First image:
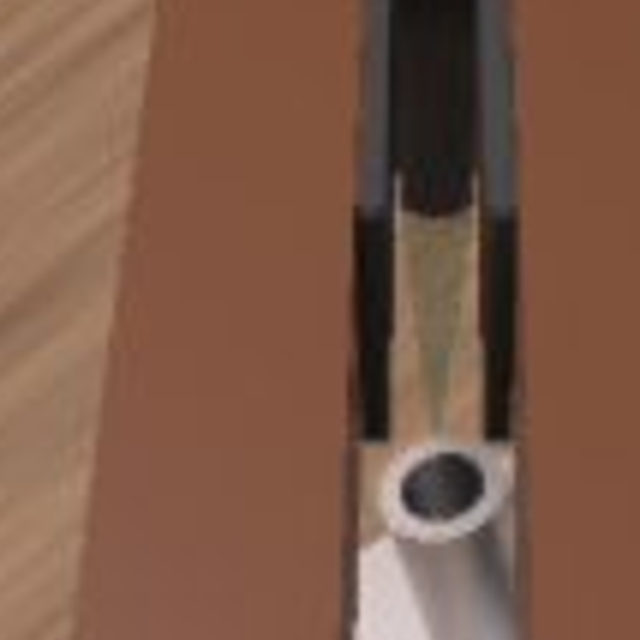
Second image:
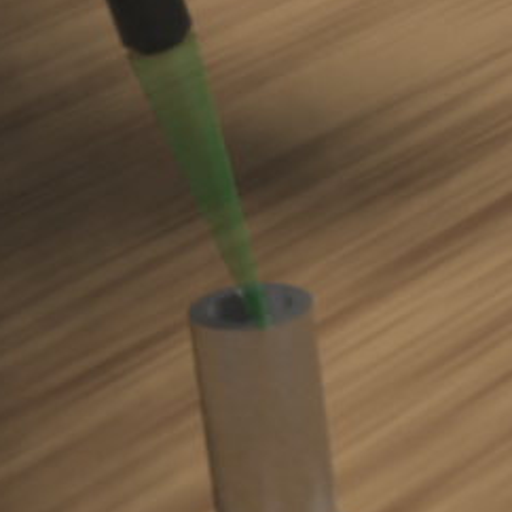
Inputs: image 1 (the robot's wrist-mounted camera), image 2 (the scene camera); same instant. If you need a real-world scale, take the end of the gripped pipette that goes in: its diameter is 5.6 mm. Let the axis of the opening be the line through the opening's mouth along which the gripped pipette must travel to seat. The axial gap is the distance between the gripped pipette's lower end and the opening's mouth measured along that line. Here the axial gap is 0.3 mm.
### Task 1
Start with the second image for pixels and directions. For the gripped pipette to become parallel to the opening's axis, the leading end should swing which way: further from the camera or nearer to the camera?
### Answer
Nearer
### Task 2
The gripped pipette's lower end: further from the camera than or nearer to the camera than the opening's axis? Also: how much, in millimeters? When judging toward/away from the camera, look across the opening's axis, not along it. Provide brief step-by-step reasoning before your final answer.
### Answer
The second image: leading end at (264,328), opening at (250,306)
The first image: leading end at (436,428), opening at (442,487)
Let g be the gap along the axis, d the offset away from the second image's camera, and s the offset to the right in the second image
s ≈ 0.9 mm
In the second image it looks -2.0 mm out along the axis: 0.93 g + 0.37 d = -2.0
In the first image it looks 4.8 mm out along the axis: 0.64 g - 0.73 d + 0.25 s = 4.8
Solving: g = 0.3 mm, d = -6.0 mm
Answer: 6.0 mm nearer
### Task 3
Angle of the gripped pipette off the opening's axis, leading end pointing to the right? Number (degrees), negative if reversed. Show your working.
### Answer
Leading end at (264,328)
20 mm back along its center line: (186,113)
If it were straight, that would be at (235,101)
The difference has a component of 50.1 px to the left
At about 12.59 px/mm, that's 50.1 / 12.59 = 4.0 mm
Its top leans asin(4.0 / 20) = 12° that way, so its leading end points to the right
Answer: +12
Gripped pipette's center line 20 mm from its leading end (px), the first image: (436,258)
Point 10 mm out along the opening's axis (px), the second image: (236,196)
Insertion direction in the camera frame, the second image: [0.03, 0.90, 0.43]
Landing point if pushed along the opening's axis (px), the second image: (264,331)
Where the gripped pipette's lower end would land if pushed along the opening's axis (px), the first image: (437,430)
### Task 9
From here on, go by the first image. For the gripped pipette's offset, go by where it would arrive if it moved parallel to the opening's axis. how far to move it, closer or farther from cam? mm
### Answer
closer, 6.0 mm
